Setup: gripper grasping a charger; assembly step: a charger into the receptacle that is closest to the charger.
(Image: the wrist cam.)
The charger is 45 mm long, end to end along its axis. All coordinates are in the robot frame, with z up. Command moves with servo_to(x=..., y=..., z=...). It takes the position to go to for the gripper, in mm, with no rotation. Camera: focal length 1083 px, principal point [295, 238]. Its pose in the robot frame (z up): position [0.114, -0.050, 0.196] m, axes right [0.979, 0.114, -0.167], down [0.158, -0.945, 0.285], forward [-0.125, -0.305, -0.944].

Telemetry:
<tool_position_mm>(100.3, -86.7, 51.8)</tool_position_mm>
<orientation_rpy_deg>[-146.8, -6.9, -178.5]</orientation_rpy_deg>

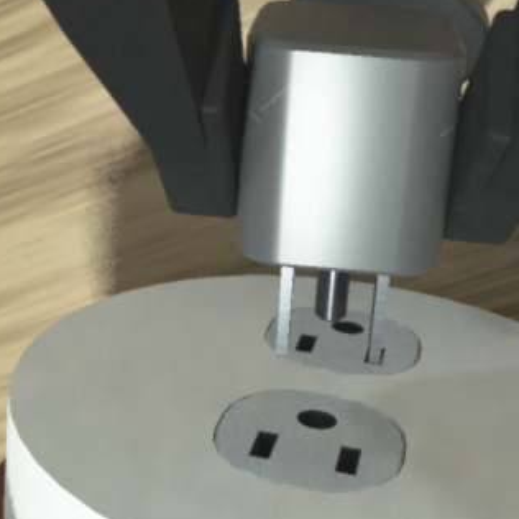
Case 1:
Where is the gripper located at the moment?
(100.3, -86.7, 51.8)
